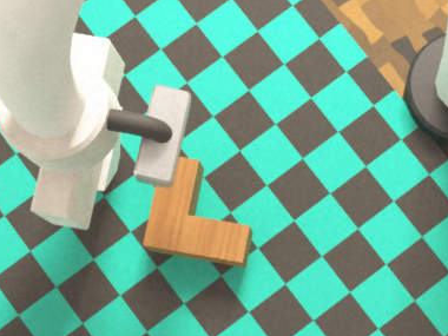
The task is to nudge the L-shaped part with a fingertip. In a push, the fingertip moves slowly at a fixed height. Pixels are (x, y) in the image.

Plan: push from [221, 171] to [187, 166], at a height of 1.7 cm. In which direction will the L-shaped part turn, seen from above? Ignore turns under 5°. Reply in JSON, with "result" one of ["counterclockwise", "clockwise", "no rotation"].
{"result": "counterclockwise"}
